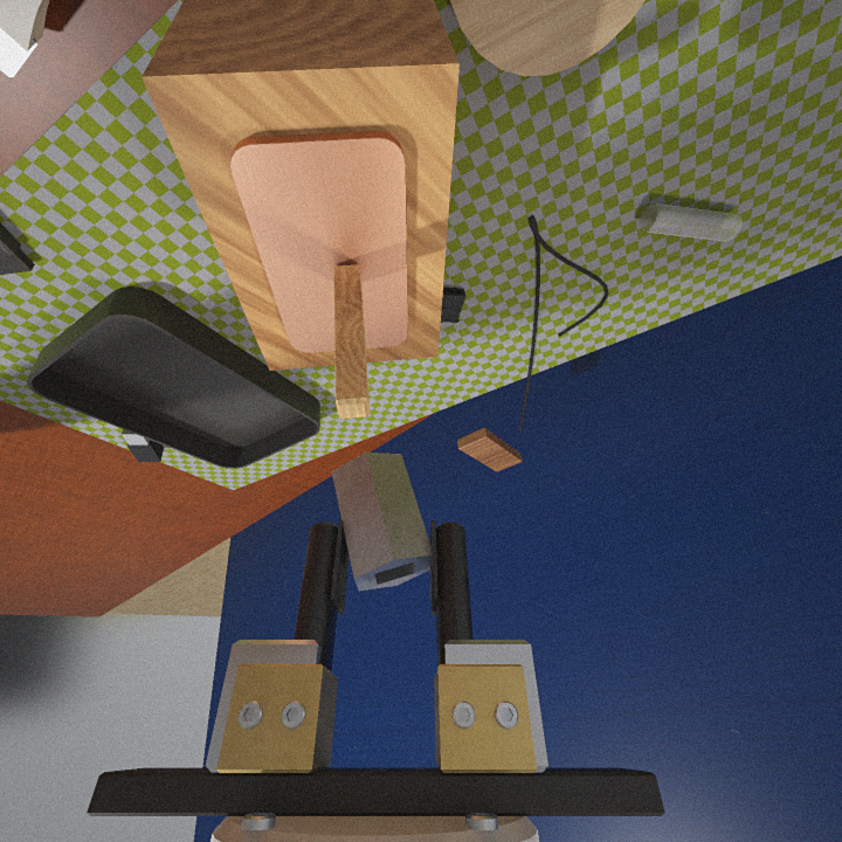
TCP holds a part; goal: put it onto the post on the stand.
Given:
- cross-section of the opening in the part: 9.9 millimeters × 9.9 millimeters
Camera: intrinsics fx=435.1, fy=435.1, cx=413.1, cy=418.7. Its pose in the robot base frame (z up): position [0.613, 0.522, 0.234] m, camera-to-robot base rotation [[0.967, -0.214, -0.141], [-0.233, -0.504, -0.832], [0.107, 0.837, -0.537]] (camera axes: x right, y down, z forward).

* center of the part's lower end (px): (368, 471)
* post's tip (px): (353, 411)
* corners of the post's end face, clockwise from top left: (338, 404), (365, 402), (367, 417), (341, 419)
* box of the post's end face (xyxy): [338, 402, 367, 419]
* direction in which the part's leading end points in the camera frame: [-0.28, -0.78, 0.55]
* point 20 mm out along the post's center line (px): (355, 471)
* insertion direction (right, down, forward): [-0.11, -0.84, 0.54]
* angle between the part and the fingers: 16 deg
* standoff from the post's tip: 18.8 mm
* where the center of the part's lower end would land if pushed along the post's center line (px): (365, 416)
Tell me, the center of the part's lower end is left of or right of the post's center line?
right
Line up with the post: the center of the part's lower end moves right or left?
left
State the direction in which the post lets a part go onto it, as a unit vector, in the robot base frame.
[0.00, 0.00, -1.00]
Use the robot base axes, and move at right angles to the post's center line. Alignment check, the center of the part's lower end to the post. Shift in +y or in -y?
+y
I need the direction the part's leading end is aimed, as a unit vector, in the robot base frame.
[-0.18, 0.00, -0.98]
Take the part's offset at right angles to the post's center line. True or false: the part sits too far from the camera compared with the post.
True
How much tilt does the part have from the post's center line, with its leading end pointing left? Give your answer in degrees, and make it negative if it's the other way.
+10
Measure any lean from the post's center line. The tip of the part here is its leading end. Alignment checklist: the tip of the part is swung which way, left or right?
left
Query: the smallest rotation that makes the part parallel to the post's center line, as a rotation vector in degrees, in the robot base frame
[0, -11, 0]
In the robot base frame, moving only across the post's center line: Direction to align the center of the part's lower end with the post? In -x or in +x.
-x
